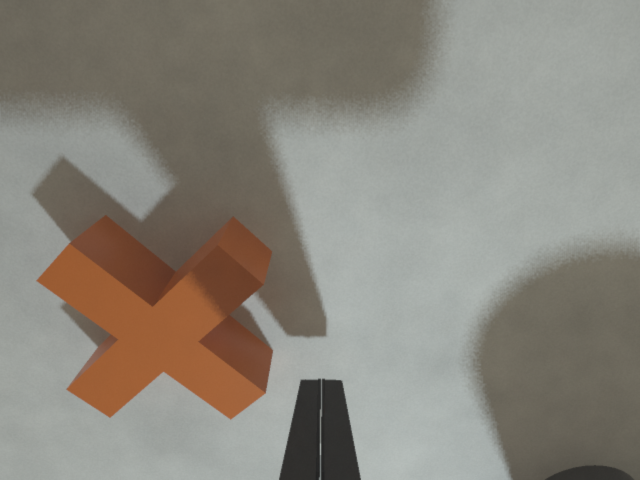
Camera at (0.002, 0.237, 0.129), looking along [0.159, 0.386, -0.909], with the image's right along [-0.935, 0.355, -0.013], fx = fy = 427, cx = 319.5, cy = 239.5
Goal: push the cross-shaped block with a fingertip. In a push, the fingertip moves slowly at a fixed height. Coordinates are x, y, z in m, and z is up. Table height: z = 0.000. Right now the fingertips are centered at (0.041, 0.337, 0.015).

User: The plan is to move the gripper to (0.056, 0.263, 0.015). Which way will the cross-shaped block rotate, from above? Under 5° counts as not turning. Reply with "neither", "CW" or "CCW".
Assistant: CCW

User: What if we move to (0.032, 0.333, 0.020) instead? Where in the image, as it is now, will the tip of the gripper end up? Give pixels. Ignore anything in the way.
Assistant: (343, 381)

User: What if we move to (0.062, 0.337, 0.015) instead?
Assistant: (266, 401)
